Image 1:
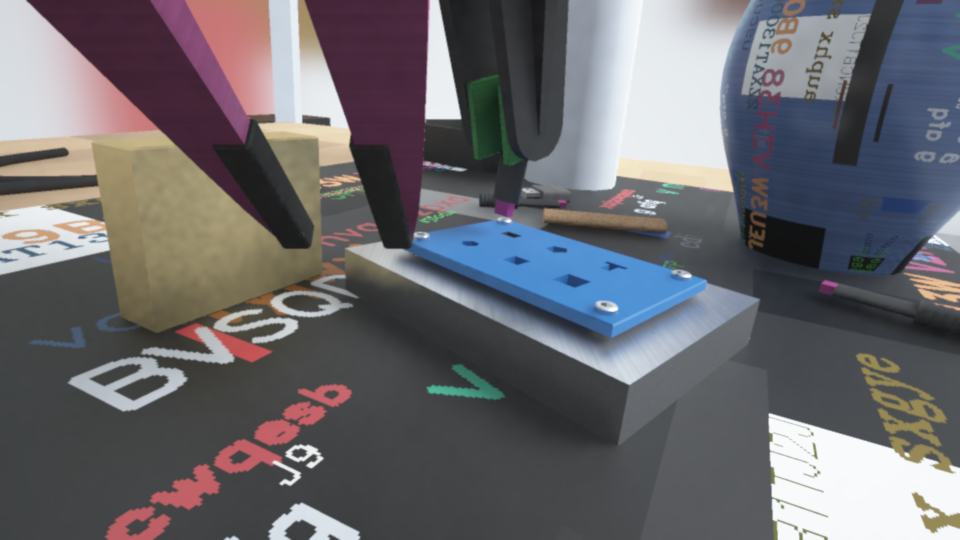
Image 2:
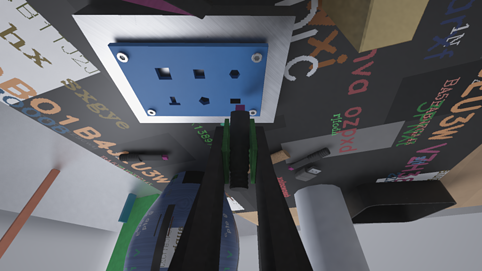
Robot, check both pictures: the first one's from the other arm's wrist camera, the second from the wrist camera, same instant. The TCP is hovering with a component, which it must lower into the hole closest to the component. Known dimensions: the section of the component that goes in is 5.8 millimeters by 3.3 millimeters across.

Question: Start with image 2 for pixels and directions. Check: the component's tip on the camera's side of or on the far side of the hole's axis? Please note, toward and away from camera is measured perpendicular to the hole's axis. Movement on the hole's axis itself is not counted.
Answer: camera's side

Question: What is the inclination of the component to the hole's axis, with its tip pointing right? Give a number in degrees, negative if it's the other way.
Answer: 1

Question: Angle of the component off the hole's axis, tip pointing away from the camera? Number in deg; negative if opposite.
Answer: -8

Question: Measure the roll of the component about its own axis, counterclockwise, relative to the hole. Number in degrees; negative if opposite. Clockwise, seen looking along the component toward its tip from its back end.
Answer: 0
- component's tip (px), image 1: (503, 215)
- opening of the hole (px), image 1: (511, 234)
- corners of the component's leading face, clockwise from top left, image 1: (493, 213), (500, 213), (512, 217), (506, 217)
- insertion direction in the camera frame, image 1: [-0.07, 0.94, 0.33]
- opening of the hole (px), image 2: (235, 101)
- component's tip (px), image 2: (240, 106)
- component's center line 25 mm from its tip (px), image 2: (239, 141)
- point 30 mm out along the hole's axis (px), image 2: (234, 138)
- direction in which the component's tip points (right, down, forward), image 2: [0.01, -0.85, 0.52]
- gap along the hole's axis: 6 mm
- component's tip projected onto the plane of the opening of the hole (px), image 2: (240, 99)
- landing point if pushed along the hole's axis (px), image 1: (501, 232)
